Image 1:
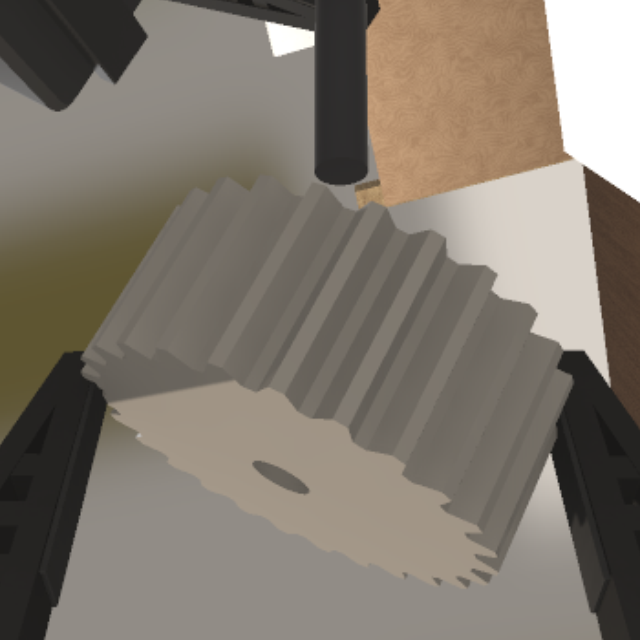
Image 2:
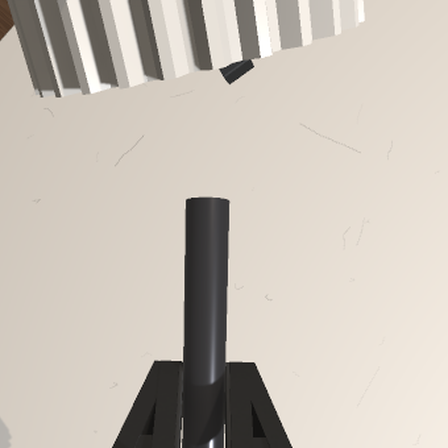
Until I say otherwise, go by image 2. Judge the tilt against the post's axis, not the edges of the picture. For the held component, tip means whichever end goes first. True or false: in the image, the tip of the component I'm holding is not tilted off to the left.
True
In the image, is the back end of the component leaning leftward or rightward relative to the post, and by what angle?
Leftward, 12°
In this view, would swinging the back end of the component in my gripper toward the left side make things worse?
Yes
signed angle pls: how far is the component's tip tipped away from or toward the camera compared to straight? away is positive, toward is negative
+24°
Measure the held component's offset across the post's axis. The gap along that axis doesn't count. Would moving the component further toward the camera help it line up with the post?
Yes
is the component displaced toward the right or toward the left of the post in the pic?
toward the left
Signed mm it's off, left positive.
2.3 mm
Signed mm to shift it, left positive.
-2.3 mm
